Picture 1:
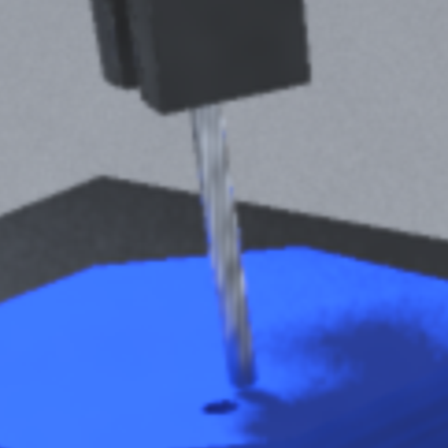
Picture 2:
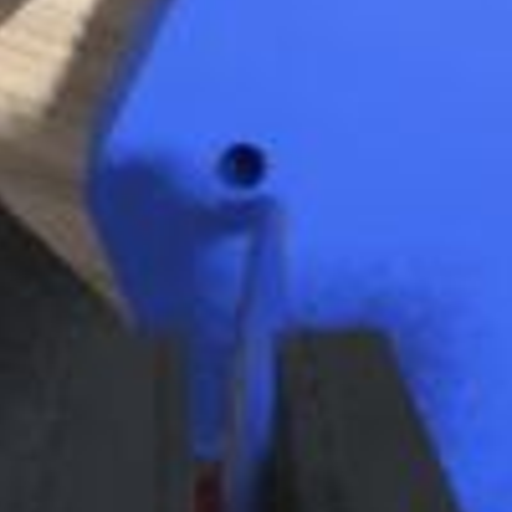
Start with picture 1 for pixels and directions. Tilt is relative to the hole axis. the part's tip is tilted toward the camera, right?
no

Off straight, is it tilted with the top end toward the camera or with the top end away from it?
Top toward

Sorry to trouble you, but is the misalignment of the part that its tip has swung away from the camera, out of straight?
Yes

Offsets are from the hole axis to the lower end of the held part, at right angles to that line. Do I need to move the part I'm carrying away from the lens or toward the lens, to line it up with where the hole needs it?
I need to move it toward the lens.

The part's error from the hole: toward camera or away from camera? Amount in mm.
Away from camera, 4.3 mm.

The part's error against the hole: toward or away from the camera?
Away

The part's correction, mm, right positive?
-3.4 mm

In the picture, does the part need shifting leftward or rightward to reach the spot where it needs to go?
It needs shifting leftward.
